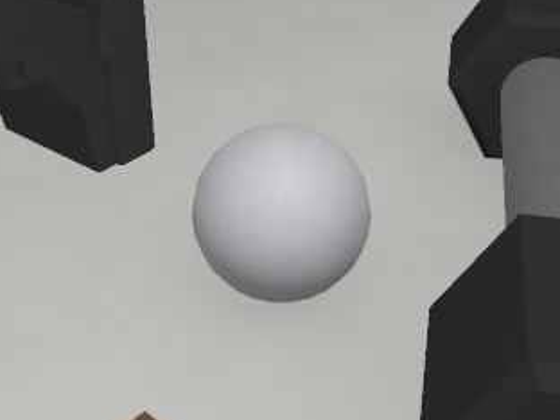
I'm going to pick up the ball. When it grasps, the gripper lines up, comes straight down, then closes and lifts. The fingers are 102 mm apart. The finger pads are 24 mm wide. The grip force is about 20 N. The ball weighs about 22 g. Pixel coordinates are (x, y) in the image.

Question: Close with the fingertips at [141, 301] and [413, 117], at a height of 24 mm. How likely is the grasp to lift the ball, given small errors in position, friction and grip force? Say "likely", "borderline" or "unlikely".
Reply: likely
